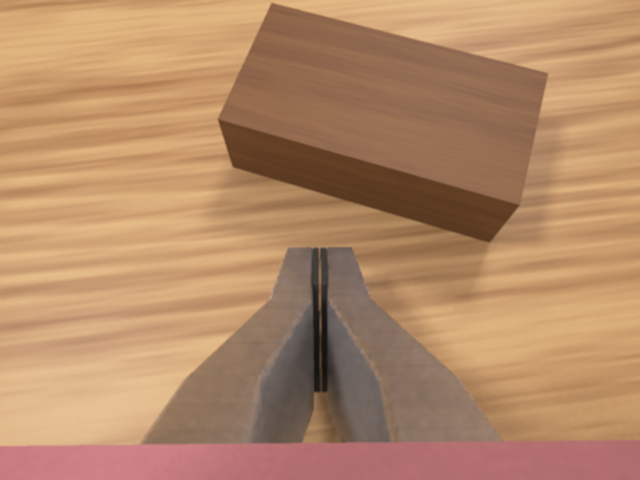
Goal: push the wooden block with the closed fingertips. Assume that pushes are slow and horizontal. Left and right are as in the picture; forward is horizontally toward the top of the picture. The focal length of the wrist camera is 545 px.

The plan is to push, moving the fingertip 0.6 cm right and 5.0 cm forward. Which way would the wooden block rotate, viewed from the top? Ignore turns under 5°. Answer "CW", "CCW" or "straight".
CW
